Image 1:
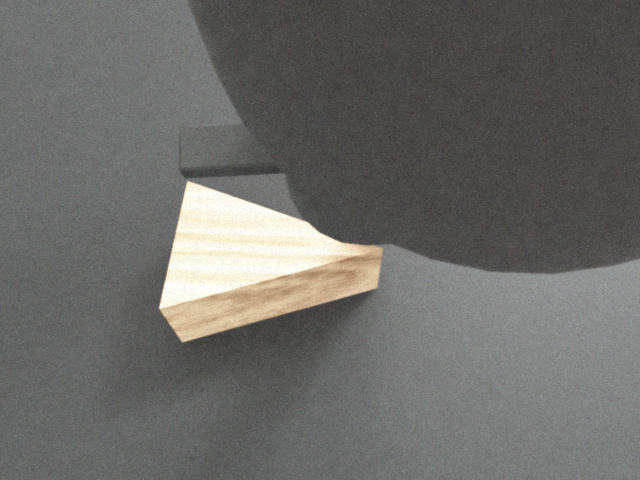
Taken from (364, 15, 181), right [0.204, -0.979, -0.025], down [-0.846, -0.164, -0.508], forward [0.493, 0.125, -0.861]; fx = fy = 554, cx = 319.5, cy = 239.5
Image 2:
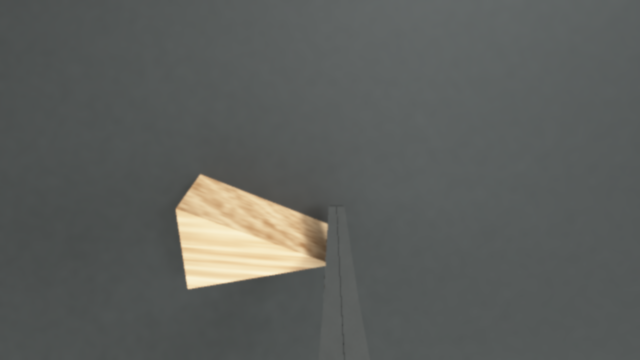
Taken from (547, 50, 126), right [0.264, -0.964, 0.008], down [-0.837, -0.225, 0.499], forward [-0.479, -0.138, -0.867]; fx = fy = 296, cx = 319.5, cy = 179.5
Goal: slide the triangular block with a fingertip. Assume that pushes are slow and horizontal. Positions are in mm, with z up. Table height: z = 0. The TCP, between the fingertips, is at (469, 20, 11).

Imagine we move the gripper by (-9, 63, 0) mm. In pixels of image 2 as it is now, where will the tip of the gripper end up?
(200, 196)

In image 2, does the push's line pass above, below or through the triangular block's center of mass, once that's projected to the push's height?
Above it

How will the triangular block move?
It slides, and turns counterclockwise by about 10° (seen from above).

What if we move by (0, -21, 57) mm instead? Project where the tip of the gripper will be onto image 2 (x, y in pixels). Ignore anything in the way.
(408, 328)

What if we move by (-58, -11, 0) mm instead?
(325, 293)

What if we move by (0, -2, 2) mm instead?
(340, 212)
